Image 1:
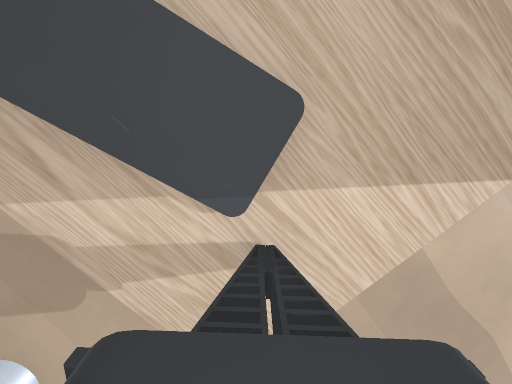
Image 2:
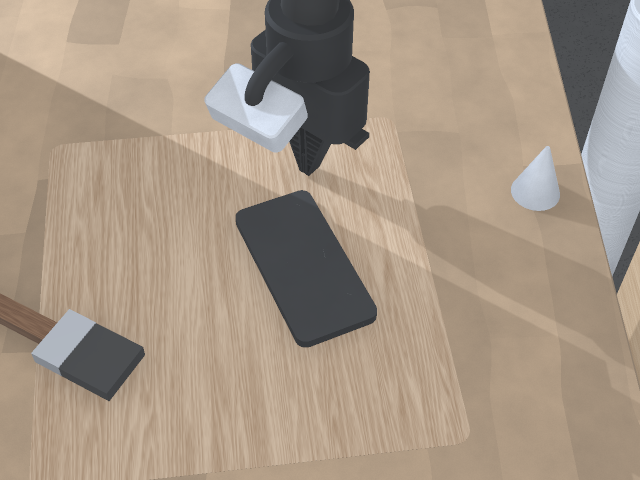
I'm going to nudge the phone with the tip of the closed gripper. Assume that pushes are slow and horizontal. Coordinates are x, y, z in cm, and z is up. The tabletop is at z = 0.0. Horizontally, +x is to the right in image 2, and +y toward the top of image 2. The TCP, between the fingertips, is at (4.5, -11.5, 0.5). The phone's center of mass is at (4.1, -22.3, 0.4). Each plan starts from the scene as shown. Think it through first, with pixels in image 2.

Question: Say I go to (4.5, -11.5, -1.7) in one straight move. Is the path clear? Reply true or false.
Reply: Path of the gripper's tip: (309, 168) to (309, 184)
Height above the table: 0.5 cm to -1.7 cm
After 0.6 cm, a finger hits the table at (304, 176).
Answer: false

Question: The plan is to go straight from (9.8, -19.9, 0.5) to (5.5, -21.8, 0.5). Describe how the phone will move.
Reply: Center of mass: (303, 264)
Path: (370, 241) to (320, 259)
Looking along the push, its line passes 0.1 cm left of the center of mass.
That leaves almost no lever to turn it.
Answer: It slides along with almost no turn.

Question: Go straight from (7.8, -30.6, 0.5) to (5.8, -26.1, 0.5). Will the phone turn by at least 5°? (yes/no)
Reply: Center of mass: (303, 264)
Path: (350, 350) to (324, 302)
The line of the push goes through the center of mass.
That leaves almost no lever to turn it.
Answer: no

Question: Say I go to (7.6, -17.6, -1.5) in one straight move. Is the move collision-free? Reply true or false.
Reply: Path of the gripper's tip: (309, 168) to (344, 234)
Height above the table: 0.5 cm to -1.5 cm
After 1.6 cm, a finger hits the table at (312, 188).
Answer: false
